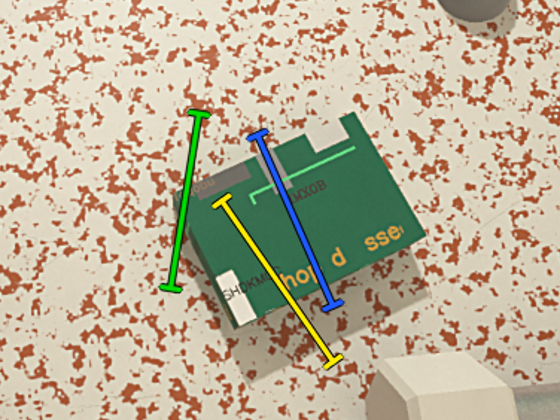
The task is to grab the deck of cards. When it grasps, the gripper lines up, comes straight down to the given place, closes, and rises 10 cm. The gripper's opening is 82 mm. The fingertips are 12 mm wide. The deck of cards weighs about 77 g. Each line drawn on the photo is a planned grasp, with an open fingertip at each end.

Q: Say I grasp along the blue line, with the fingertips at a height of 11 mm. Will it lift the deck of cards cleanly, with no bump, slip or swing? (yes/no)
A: yes
